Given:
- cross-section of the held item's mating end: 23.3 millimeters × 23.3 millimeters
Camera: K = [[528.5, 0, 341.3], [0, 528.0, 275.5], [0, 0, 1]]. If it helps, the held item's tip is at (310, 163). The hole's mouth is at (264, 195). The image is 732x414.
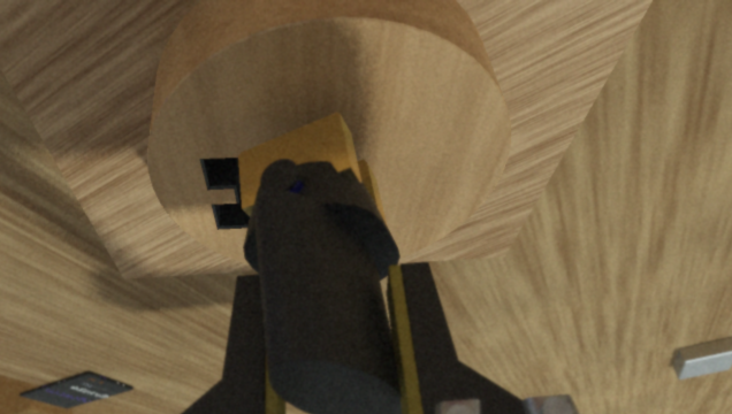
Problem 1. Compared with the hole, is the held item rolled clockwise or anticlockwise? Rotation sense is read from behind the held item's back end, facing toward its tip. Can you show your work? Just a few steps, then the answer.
Across its tip, its midline runs from (267, 181) to (356, 145)
Matched to the hole, that would run from (261, 167) to (359, 160)
So it's rolled about 25° anticlockwise
Final answer: Anticlockwise

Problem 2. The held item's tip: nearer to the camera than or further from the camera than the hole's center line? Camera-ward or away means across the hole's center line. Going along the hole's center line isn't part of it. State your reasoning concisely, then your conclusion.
Tip at (310, 163), hole at (264, 195)
Gap along the axis ≈ 6.4 mm
Pushed straight in, it lands at (308, 143)
Its miss has a component of 50.0 px nearer to the camera
Scale that way ≈ 2.83 px/mm
Offset = 50.0 / 2.83 = 17.7 mm
Final answer: Nearer

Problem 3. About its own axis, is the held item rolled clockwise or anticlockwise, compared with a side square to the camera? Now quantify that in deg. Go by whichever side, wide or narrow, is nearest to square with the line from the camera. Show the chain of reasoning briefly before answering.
Across its tip, its midline runs from (267, 181) to (356, 145)
Square to the camera, that would run from (261, 171) to (359, 156)
So it's rolled about 19° anticlockwise
Final answer: 19° anticlockwise

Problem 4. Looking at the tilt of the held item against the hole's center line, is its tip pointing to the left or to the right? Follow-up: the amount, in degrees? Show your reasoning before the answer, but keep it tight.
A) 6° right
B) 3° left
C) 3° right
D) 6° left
Tip at (310, 163)
50 mm back along its center line: (344, 376)
If it were straight, that would be at (330, 375)
The difference has a component of 14.2 px to the right
At about 5.64 px/mm, that's 14.2 / 5.64 = 2.5 mm
Its back end leans asin(2.5 / 50) = 3° that way, so its tip points to the left
Final answer: B

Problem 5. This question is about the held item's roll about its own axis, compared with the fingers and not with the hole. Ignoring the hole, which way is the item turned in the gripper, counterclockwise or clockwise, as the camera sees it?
It's turned counterclockwise in the gripper.

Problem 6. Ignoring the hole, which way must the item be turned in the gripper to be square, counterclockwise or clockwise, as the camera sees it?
It must be turned clockwise in the gripper.

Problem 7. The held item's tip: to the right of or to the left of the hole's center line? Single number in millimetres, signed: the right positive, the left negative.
11.4

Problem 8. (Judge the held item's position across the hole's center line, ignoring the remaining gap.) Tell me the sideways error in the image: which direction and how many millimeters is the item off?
Right, 11.4 mm
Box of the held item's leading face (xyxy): [245, 116, 368, 202]
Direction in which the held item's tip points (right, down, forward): [-0.15, -0.86, 0.49]
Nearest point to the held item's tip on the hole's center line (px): (265, 214)
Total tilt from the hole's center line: 3°
